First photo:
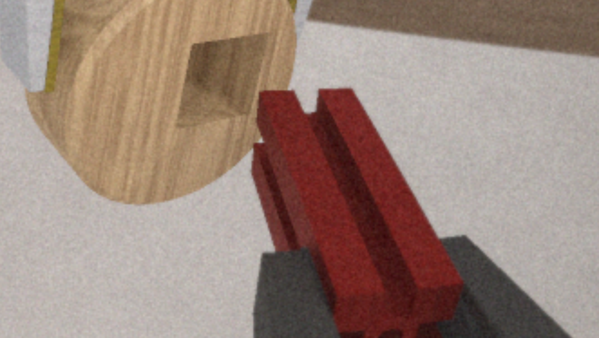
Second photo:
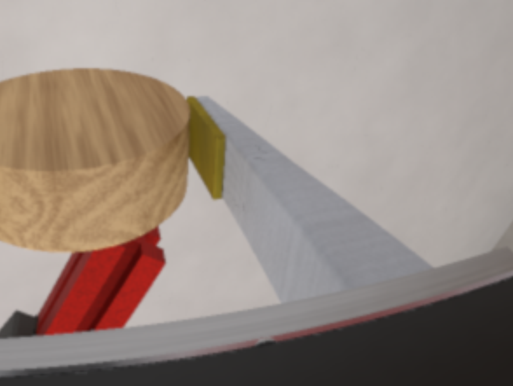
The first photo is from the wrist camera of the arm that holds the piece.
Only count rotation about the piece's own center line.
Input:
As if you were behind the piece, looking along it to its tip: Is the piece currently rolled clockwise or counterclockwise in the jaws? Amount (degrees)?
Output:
0°
